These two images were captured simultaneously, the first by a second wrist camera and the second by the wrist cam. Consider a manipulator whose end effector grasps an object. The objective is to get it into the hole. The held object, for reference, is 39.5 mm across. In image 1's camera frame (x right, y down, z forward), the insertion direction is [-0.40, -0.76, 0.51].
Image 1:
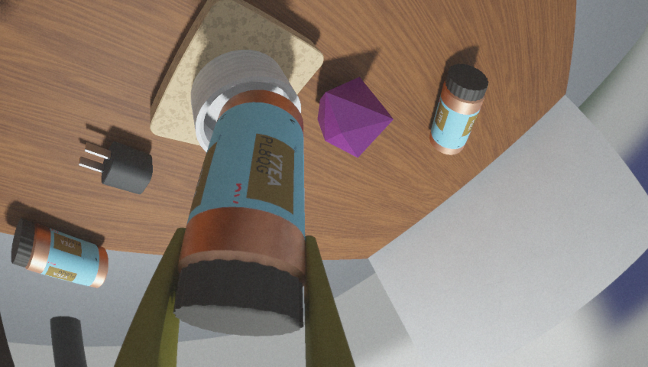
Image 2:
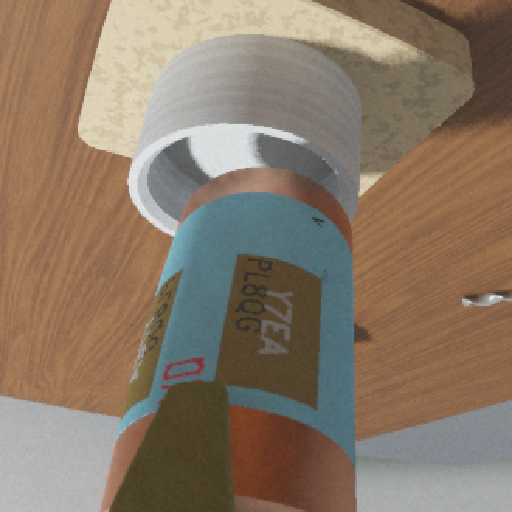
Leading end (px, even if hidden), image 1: x=260, y=123
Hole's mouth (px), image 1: x=249, y=123
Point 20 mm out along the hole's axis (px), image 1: x=260, y=151
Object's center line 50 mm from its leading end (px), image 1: x=247, y=214
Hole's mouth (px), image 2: x=242, y=199
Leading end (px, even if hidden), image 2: x=266, y=235
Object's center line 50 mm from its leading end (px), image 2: x=239, y=419
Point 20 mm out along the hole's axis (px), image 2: x=232, y=277
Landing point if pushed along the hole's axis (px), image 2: x=269, y=206
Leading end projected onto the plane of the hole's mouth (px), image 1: x=256, y=113

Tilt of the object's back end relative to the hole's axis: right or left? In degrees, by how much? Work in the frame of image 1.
Left, 19.7°

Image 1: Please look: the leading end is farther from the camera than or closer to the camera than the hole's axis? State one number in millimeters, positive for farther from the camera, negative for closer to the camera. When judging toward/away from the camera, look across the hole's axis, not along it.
-5

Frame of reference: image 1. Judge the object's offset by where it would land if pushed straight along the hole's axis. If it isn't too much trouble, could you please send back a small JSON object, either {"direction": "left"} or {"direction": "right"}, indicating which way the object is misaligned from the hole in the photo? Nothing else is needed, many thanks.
{"direction": "right"}

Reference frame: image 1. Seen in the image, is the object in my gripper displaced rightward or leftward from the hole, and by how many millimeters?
Rightward, 5 mm

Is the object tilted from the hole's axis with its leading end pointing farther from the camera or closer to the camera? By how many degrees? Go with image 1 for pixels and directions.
Farther, 8.9°

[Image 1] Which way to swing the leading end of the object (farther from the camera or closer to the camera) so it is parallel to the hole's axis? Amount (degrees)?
Closer, 8.9°

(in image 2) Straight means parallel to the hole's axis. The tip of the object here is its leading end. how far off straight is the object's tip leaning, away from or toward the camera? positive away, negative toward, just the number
+21.4°

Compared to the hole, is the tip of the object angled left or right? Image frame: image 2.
Right.
